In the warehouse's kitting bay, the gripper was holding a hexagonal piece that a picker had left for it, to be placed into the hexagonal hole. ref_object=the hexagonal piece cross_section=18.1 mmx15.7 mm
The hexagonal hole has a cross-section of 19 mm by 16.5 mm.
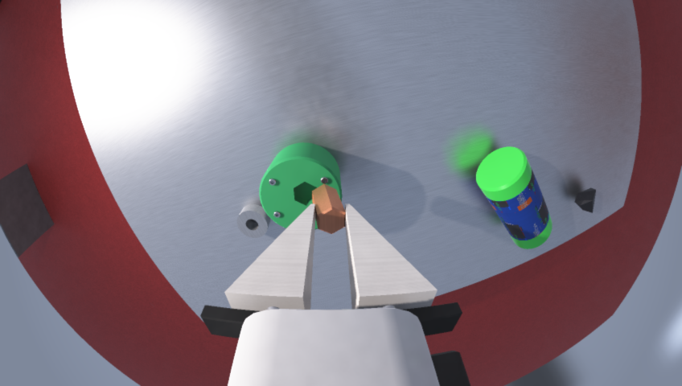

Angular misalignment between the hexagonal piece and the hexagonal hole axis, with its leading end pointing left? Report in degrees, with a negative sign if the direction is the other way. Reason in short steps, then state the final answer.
Leading end at (324, 195)
30 mm back along its center line: (331, 219)
If it were straight, that would be at (323, 220)
The difference has a component of 8.2 px right
At about 1.8 px/mm, that's 8.2 / 1.8 = 4.6 mm
Its tail end leans asin(4.6 / 30) = 9° that way, so its leading end points left
Answer: 9
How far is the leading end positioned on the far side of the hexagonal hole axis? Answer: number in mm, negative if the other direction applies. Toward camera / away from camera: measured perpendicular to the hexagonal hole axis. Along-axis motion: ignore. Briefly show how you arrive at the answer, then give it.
Leading end at (324, 195), hexagonal hole at (305, 194)
Gap along the axis ≈ 9.3 mm
Pushed straight in, it lands at (324, 189)
Its miss has a component of 6.6 px closer to the camera
Scale that way ≈ 1.29 px/mm
Offset = 6.6 / 1.29 = 5.1 mm
Answer: -5.1
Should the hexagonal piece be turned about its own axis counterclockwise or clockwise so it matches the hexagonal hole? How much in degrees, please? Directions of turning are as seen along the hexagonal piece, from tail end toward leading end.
counterclockwise, 1°
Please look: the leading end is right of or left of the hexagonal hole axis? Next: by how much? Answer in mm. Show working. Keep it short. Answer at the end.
Leading end at (324, 195), hexagonal hole at (305, 194)
Gap along the axis ≈ 9.3 mm
Pushed straight in, it lands at (324, 189)
Its miss has a component of 18.1 px right
Scale that way ≈ 1.44 px/mm
Offset = 18.1 / 1.44 = 12.6 mm
Answer: right, 12.6 mm
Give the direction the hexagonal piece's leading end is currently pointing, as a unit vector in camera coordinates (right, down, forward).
[-0.20, -0.44, 0.87]
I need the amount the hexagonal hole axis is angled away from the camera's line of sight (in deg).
27°
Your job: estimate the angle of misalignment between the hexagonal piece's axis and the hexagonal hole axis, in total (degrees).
9°
